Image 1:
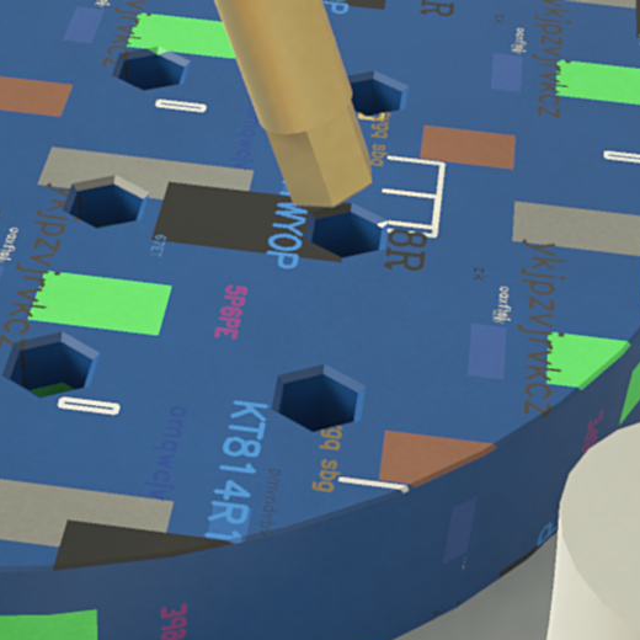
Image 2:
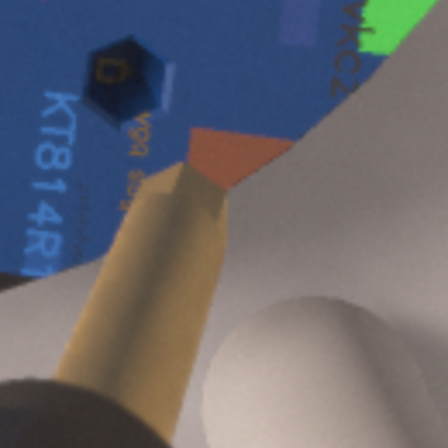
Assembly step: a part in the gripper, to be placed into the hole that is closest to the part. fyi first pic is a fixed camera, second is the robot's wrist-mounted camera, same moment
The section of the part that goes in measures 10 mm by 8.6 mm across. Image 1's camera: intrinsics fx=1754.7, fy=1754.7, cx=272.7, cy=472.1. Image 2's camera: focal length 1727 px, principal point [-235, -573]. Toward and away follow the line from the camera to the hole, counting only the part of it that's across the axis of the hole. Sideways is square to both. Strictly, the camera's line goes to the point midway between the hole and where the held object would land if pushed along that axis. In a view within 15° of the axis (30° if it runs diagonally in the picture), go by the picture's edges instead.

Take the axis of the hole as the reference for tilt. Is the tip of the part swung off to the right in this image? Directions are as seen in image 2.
Yes.
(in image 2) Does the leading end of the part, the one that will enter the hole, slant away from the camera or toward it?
away
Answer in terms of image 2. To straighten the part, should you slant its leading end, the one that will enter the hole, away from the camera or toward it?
toward
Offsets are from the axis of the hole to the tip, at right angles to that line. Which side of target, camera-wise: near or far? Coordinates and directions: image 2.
Far.
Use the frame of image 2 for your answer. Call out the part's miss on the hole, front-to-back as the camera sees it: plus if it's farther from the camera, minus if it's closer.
+0.6 mm
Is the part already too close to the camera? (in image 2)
No
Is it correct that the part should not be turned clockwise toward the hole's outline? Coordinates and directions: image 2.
No
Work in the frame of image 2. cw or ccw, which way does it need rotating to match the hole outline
cw
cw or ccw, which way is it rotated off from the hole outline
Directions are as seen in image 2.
ccw
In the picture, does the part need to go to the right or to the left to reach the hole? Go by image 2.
It needs to go to the right.
